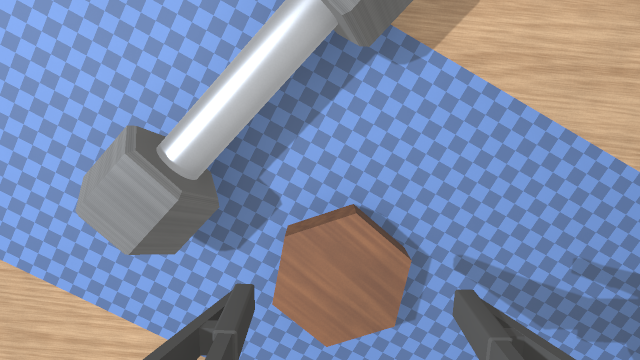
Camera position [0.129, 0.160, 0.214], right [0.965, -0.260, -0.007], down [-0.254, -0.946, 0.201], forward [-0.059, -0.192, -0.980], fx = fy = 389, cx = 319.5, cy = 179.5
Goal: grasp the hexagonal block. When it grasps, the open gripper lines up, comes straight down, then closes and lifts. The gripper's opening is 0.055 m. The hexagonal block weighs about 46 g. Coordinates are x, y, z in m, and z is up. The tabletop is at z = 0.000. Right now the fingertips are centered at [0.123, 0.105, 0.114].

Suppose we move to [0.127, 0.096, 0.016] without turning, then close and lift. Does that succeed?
No.
